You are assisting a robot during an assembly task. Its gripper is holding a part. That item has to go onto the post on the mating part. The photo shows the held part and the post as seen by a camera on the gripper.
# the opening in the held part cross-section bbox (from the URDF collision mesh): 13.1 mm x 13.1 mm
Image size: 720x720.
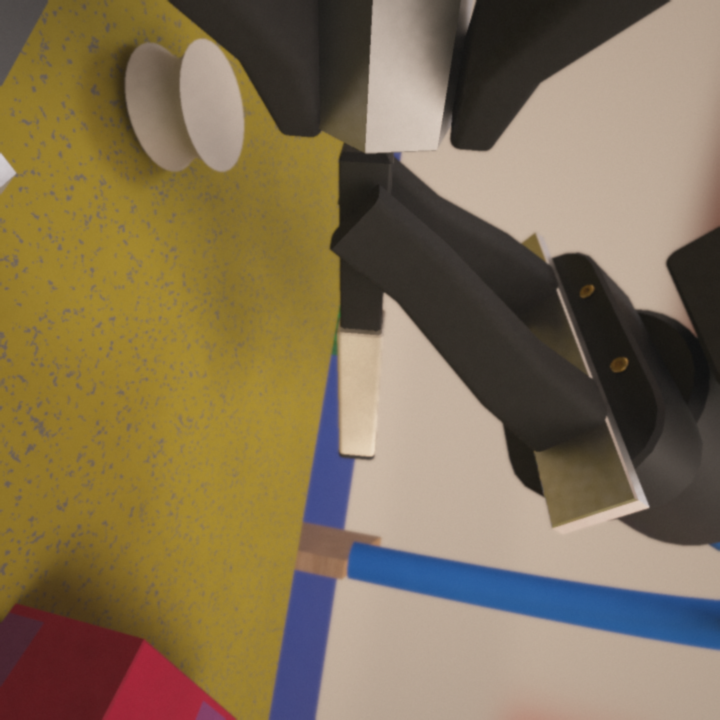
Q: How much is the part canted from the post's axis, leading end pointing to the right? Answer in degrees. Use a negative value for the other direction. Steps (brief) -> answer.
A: Leading end at [386, 128]
10 mm back along its center line: [391, 73]
If it were straight, that would be at [389, 72]
The difference has a component of 1.2 px to the right
At about 5.28 px/mm, that's 1.2 / 5.28 = 0.2 mm
Its tail end leans asin(0.2 / 10) = 1° that way, so its leading end points to the left
Final answer: -1

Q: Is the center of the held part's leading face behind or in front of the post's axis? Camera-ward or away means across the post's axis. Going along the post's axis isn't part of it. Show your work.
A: Leading end at [386, 128], post at [367, 145]
Gap along the axis ≈ 8.4 mm
Pushed straight on, it lands at [384, 169]
Its miss has a component of 23.7 px toward the viewer
Scale that way ≈ 1.74 px/mm
Offset = 23.7 / 1.74 = 13.6 mm
Final answer: In front

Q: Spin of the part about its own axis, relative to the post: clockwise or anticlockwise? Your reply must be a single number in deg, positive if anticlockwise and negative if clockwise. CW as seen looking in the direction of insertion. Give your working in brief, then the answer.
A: Across its leading end, its midline runs from [331, 119] to [444, 138]
Matched to the post, that would run from [328, 123] to [445, 133]
So it's rolled about 13° clockwise
Final answer: -13

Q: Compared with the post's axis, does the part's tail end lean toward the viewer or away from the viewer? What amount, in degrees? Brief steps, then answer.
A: If it were straight, the part would be seen about 72° from end-on
It's seen about 71° from end-on
Its tail end leans 72 - 71 = 1° toward the viewer, so its leading end points away from the viewer
Final answer: Toward, 1°

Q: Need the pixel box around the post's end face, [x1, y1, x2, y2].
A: [342, 135, 390, 155]

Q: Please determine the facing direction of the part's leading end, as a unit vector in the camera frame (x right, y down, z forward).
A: [-0.04, 0.69, 0.72]
